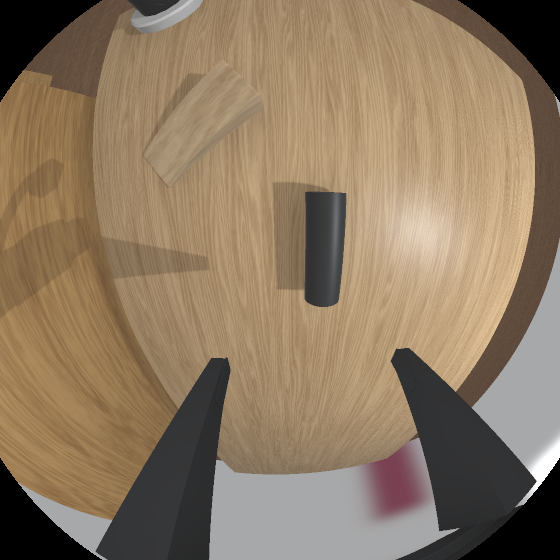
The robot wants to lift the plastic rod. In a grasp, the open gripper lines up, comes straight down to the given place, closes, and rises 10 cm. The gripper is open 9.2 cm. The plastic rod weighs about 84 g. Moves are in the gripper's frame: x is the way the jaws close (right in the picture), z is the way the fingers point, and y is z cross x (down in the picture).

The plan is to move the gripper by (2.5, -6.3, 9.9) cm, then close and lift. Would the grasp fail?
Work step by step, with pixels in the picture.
Open fingertips: (275, 212) and (379, 216)
Their height above the table: 2.0 cm
Way in: clear.
The fingers overlap it by 1.4 cm from their tips.
Width at the pads: 3.4 cm
Once gripped, the pads press on it about 15° from head-on.
Weight: about 84 g
Center of mass: (324, 248), 3.3 cm horizontally from the middle of where it's gripped
The pads can hold that.
Answer: No
